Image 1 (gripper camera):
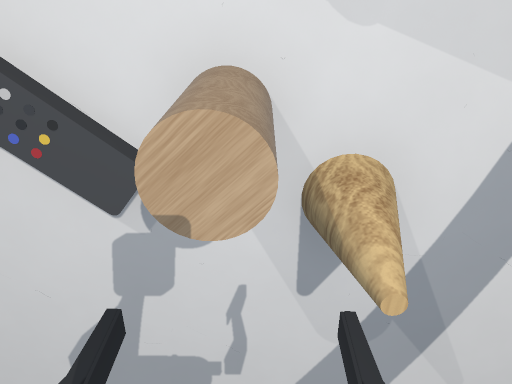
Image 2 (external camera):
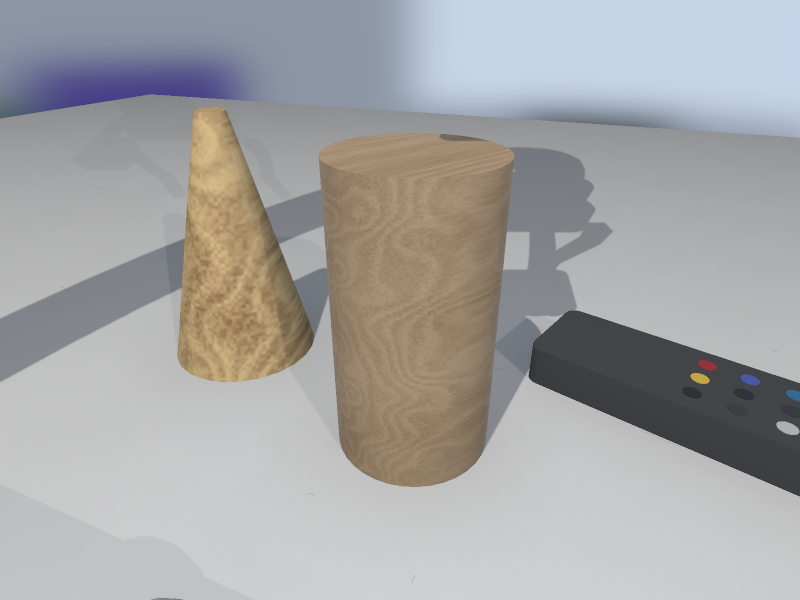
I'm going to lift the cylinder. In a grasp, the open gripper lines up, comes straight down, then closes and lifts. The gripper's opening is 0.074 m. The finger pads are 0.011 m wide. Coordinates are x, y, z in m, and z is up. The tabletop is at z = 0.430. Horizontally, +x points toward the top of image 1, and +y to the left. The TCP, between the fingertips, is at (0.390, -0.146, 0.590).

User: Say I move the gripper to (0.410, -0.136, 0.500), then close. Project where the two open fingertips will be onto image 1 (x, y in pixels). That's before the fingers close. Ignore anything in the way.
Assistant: (152, 168) and (293, 169)

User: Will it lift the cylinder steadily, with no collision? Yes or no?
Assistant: Yes

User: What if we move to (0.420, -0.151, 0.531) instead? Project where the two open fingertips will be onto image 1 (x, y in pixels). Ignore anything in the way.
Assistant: (166, 173) and (332, 175)

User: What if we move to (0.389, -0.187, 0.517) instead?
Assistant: (248, 219) and (394, 220)
